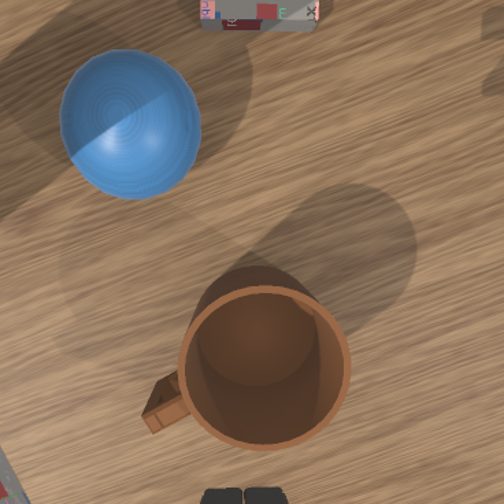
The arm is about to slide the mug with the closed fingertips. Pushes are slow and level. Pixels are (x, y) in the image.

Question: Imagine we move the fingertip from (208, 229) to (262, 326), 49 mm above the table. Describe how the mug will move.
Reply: It slides, and turns clockwise by about 25° (seen from above).
